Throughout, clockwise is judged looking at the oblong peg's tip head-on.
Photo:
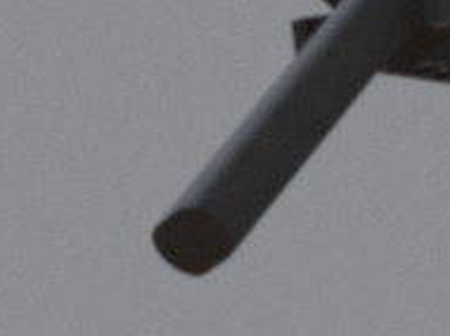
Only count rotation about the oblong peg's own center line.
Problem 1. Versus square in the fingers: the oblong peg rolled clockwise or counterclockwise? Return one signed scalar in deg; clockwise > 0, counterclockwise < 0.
-17
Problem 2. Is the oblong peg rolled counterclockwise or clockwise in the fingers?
counterclockwise
